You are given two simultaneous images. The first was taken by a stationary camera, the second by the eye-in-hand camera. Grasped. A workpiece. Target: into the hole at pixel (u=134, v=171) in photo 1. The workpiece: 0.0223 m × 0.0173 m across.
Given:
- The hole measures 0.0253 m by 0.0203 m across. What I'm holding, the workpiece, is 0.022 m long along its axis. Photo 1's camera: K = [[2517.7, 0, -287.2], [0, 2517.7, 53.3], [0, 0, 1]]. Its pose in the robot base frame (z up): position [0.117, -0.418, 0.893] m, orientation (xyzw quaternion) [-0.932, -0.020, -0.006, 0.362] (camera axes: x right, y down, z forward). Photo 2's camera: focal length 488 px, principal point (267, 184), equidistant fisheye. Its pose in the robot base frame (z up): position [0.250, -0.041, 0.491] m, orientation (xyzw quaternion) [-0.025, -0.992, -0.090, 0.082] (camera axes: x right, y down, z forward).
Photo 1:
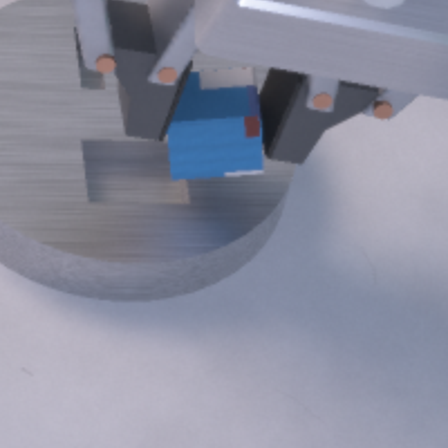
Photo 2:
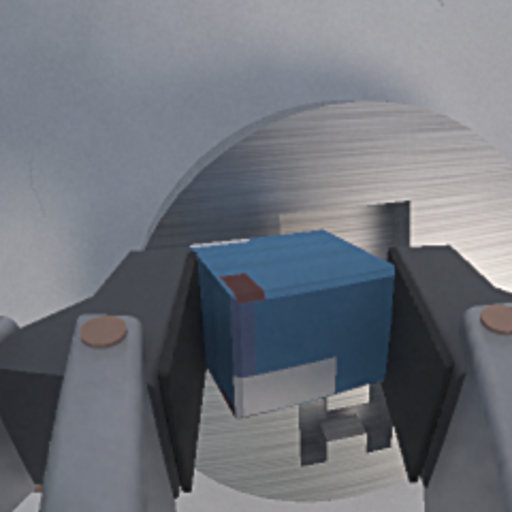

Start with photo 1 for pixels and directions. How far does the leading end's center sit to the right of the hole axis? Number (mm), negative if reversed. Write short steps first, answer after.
Leading end at (214, 152), hole at (134, 171)
Gap along the axis ≈ 9.2 mm
Pushed straight in, it lands at (208, 176)
Its miss has a component of 72.2 px right
Scale that way ≈ 4.06 px/mm
Offset = 72.2 / 4.06 = 17.8 mm
Answer: 17.8
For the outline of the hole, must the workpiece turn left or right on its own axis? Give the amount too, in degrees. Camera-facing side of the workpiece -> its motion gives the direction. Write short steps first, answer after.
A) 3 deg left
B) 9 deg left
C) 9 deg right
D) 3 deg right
Across its leading end, its midline runs from (172, 155) to (257, 149)
Matched to the hole, that would run from (172, 157) to (256, 147)
So it's rolled about 3° left
Answer: D
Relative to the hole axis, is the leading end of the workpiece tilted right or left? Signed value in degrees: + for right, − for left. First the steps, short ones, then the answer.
Leading end at (214, 152)
20 mm back along its center line: (211, 99)
If it were straight, that would be at (229, 98)
The difference has a component of 17.1 px left
At about 4.21 px/mm, that's 17.1 / 4.21 = 4.1 mm
Its back end leans asin(4.1 / 20) = 12° that way, so its leading end points right
Answer: 12
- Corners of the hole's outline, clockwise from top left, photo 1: (80, 139), (180, 142), (190, 204), (88, 202)
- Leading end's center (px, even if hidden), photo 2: (258, 287)
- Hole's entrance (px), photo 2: (348, 260)
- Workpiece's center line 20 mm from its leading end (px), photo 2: (315, 341)
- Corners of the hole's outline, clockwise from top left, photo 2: (279, 214), (410, 200), (408, 298), (285, 318)
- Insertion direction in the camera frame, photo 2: [-0.17, -0.18, 0.97]
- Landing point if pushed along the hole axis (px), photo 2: (250, 267)
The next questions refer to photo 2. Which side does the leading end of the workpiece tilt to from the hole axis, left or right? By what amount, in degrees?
Left, 12 deg
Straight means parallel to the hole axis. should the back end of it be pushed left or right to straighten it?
left
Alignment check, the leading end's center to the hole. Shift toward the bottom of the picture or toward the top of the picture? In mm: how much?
Up, 0.3 mm
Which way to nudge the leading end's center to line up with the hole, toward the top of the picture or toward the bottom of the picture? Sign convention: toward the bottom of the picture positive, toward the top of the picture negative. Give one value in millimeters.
-0.3
